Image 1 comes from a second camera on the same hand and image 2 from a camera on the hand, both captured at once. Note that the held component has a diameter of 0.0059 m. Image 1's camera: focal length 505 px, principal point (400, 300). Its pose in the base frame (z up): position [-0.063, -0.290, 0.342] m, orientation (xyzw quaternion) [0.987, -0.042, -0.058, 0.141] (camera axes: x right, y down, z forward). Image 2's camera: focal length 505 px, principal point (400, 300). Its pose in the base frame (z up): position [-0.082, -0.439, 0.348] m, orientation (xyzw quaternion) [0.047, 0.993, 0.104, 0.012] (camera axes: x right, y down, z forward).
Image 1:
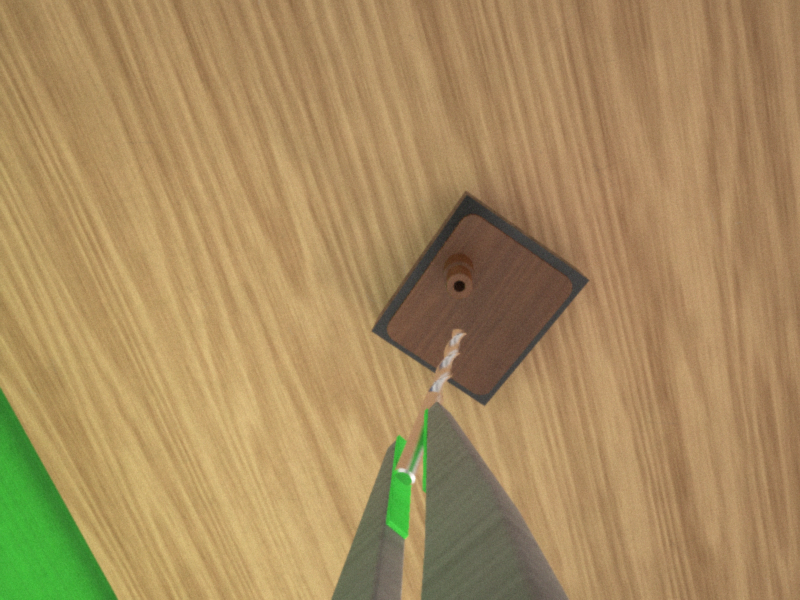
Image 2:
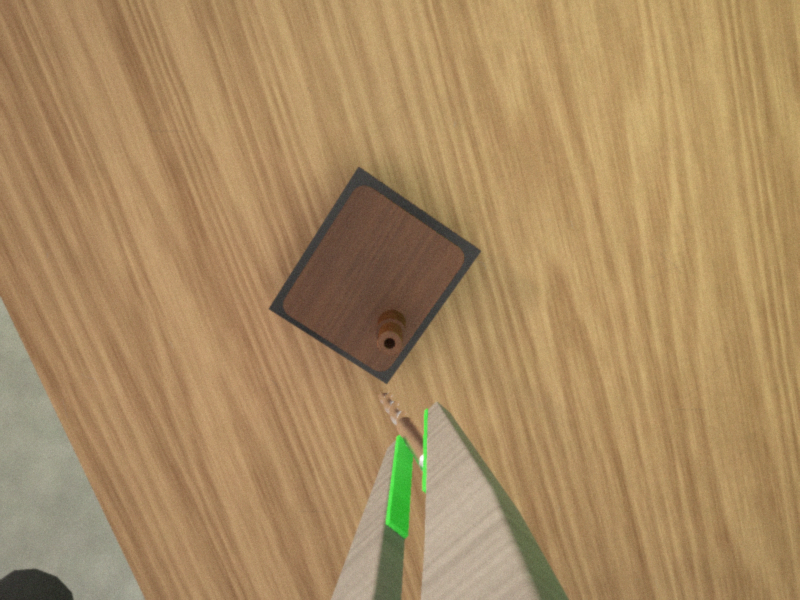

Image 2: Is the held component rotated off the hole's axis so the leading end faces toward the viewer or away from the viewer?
away

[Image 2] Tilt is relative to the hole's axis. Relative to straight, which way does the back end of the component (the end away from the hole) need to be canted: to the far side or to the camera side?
Far side

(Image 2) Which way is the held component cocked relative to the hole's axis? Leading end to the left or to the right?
left

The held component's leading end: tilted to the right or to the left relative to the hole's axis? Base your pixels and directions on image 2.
left

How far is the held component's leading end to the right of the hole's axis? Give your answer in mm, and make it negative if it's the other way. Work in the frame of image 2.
0.6
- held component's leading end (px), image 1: (459, 332)
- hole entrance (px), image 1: (459, 286)
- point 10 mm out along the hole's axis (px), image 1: (459, 291)
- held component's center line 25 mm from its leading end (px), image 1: (446, 367)
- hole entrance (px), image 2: (389, 343)
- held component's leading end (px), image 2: (385, 396)
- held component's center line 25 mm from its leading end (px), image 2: (395, 411)
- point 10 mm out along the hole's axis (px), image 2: (389, 349)
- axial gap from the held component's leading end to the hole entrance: 71.6 mm
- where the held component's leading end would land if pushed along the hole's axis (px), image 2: (390, 344)
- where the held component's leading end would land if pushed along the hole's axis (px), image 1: (458, 285)
